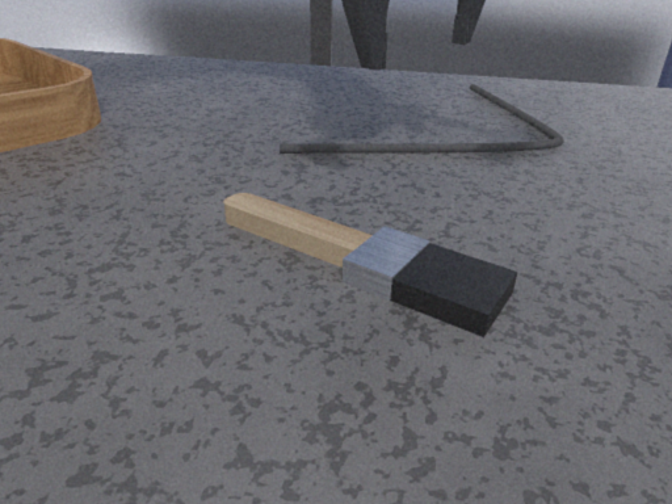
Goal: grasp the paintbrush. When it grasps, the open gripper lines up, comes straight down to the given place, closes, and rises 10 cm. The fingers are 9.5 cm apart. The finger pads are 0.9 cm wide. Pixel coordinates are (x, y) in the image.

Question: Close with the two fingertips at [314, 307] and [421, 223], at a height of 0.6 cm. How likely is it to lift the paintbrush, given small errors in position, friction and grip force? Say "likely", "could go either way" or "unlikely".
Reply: likely
